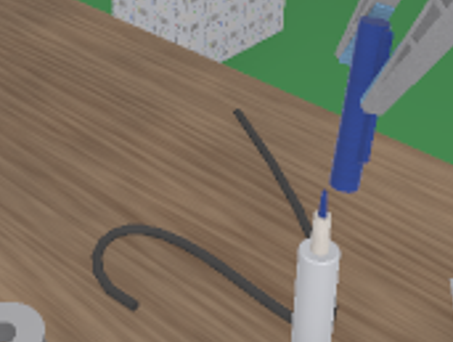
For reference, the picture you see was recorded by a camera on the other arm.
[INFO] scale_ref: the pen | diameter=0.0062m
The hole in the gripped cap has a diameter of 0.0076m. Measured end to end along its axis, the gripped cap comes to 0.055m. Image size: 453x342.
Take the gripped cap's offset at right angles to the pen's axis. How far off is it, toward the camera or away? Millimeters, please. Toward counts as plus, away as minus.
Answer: -3.0 mm

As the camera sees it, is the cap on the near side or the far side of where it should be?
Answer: the far side

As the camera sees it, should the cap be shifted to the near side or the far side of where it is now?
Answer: the near side

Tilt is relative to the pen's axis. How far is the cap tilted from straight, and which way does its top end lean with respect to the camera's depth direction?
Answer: 10 degrees, top end away from the camera

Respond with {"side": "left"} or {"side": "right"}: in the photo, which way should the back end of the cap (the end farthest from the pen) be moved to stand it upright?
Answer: {"side": "left"}

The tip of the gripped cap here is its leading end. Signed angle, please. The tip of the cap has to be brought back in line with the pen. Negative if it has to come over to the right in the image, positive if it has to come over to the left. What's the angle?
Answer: -4°

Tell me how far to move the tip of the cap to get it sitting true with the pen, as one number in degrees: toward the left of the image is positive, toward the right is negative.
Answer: -4°

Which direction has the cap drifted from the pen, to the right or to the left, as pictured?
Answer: It has drifted to the right.

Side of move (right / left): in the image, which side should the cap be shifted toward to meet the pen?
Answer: Left
